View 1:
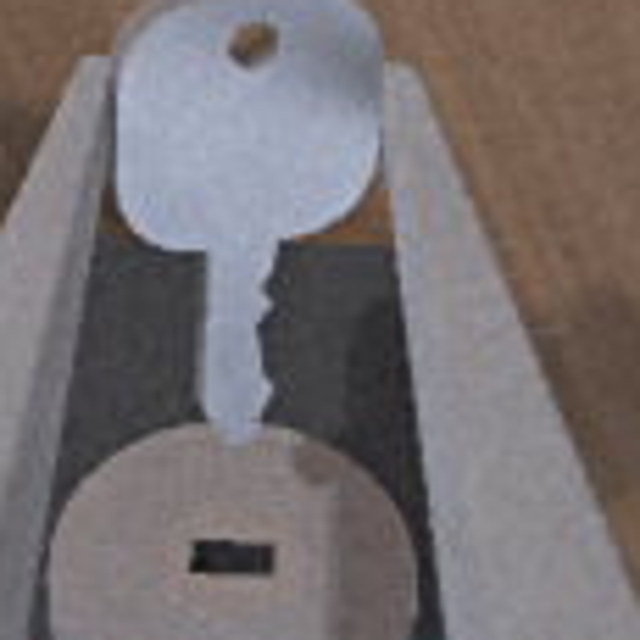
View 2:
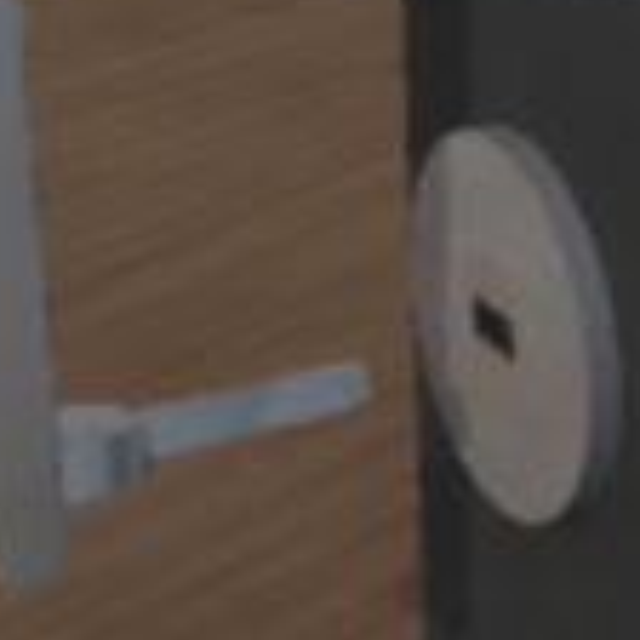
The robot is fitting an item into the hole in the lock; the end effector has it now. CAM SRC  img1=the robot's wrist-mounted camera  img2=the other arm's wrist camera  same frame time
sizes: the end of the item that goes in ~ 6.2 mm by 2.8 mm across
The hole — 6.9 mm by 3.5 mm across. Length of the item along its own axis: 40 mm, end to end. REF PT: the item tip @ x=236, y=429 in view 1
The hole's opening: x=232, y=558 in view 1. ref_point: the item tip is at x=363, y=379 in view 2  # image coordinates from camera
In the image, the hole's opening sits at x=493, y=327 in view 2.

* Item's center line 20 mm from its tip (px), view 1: x=242, y=211
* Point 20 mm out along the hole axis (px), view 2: x=248, y=378
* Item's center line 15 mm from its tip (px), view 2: x=175, y=425
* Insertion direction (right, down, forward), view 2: [0.93, -0.17, 0.32]
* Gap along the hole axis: 10.8 mm
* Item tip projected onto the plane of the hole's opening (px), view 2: x=492, y=351
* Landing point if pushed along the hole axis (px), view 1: x=234, y=537
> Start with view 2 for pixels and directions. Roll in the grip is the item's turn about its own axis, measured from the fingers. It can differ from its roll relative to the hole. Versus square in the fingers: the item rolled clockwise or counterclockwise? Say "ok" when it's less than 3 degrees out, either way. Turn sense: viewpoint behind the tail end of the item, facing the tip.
Counterclockwise
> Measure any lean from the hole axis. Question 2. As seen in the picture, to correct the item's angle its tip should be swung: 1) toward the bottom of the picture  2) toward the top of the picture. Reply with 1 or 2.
1
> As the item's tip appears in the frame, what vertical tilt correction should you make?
Tip tilted down
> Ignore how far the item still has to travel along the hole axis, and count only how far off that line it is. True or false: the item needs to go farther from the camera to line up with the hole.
False
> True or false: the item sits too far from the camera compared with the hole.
True
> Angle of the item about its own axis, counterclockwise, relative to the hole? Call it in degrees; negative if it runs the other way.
+18
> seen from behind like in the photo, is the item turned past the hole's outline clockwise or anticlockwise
anticlockwise
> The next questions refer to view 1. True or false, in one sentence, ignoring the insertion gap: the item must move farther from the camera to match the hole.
False, it must not move farther from the camera.
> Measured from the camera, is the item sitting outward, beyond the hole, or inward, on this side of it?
Outward
